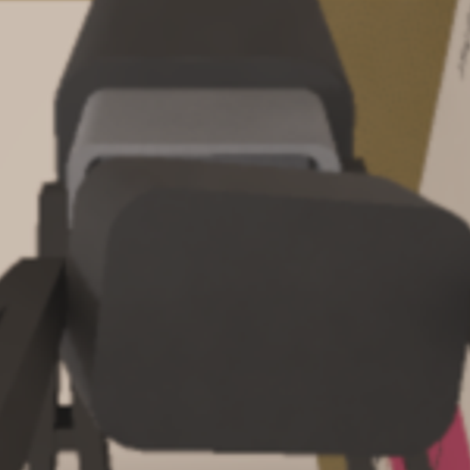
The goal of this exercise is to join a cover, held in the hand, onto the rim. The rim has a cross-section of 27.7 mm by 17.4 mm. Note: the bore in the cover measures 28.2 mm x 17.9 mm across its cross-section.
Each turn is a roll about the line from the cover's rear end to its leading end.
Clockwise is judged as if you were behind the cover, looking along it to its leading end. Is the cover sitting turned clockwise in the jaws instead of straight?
Yes
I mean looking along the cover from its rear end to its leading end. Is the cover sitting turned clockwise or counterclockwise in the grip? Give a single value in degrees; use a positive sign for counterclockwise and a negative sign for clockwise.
-7
